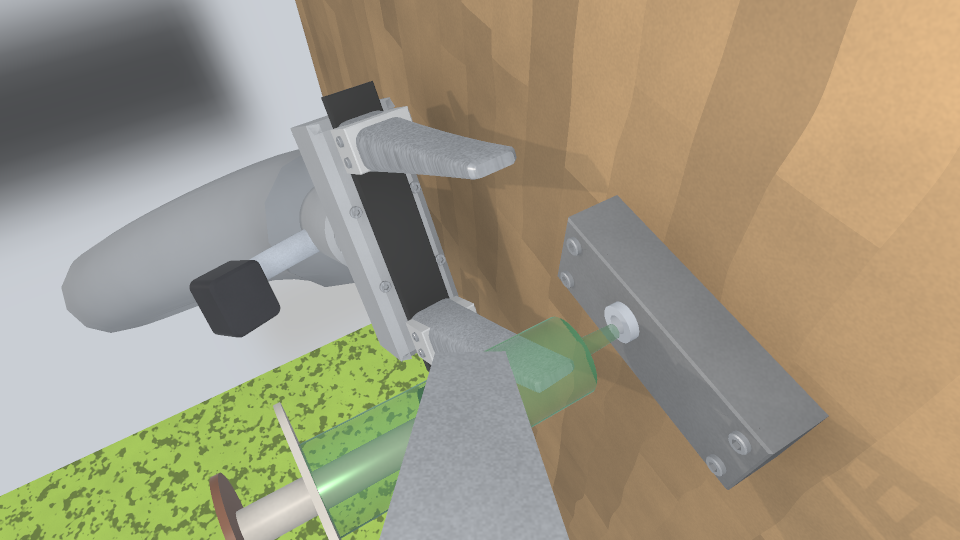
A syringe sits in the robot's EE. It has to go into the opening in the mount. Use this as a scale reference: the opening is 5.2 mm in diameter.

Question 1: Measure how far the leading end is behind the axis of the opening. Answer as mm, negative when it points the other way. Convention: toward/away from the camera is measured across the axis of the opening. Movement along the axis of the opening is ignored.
+0.6

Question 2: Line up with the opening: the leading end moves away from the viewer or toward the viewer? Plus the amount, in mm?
0.6 mm toward

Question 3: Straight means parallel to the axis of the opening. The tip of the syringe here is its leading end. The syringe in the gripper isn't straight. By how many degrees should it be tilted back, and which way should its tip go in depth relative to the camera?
4°, tip toward the camera

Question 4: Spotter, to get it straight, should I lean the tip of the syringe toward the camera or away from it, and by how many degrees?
Toward the camera, 4°
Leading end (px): (614, 330)
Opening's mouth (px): (617, 324)
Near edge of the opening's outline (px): (621, 322)
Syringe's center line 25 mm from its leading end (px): (532, 375)
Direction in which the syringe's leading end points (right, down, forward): [0.85, -0.38, 0.37]
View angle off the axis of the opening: 64°
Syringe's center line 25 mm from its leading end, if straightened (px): (529, 376)
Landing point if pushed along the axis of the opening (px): (618, 328)
